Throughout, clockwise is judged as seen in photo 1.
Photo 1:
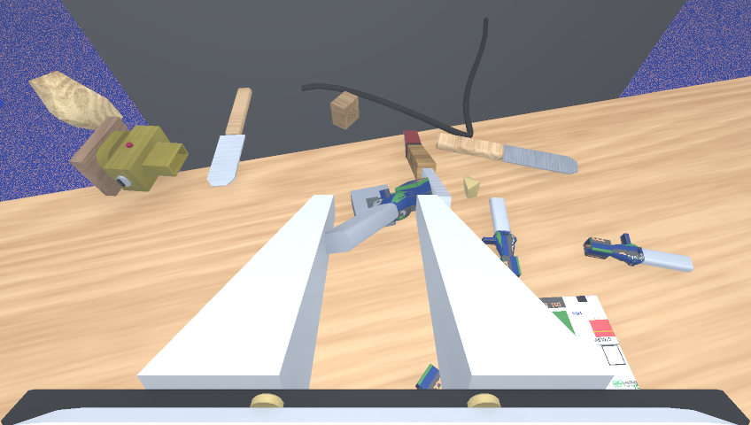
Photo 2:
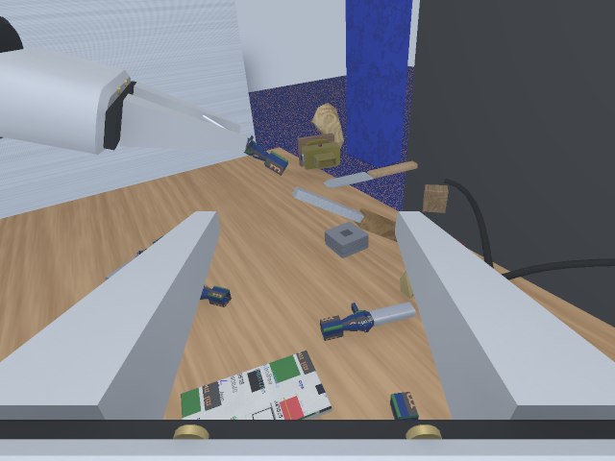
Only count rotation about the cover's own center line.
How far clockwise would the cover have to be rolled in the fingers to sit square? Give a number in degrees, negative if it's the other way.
19
